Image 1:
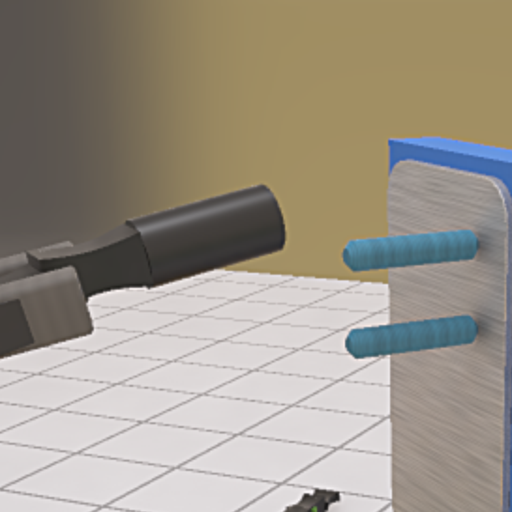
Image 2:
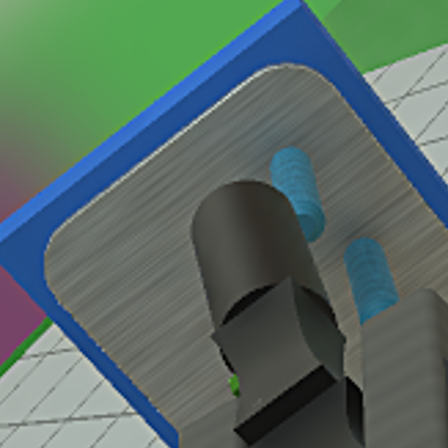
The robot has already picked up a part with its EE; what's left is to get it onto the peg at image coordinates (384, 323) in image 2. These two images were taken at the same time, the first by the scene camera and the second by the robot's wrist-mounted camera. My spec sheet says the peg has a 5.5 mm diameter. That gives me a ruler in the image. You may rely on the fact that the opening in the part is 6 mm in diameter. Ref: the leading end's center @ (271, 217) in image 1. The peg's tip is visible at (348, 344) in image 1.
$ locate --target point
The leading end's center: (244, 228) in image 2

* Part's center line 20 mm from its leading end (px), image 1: (162, 248)
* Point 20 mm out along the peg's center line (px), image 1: (244, 358)
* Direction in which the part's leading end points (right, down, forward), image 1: [0.87, -0.35, 0.36]
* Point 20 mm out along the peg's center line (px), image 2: (403, 388)
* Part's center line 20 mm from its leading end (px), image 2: (272, 315)
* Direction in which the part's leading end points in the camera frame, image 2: [-0.21, -0.48, 0.85]
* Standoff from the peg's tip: 12.4 mm
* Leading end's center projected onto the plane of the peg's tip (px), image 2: (241, 195)
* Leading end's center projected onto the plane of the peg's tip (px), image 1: (336, 212)
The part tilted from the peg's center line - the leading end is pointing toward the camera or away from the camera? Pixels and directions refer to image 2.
Toward
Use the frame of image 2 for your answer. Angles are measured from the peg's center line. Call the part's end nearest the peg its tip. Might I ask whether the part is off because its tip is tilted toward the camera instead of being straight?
Yes
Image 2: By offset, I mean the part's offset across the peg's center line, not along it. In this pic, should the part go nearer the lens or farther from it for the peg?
Farther
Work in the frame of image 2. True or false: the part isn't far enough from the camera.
True
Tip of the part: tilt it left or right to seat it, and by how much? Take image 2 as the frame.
Right by 4°
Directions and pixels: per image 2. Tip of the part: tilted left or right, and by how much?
Left by 4°
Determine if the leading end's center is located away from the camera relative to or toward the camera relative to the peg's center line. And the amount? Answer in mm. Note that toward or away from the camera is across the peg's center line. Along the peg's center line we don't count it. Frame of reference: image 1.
Toward, 1.6 mm
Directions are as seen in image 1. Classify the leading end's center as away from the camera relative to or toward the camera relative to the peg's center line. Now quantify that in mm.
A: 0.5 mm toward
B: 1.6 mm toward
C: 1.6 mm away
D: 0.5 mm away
B
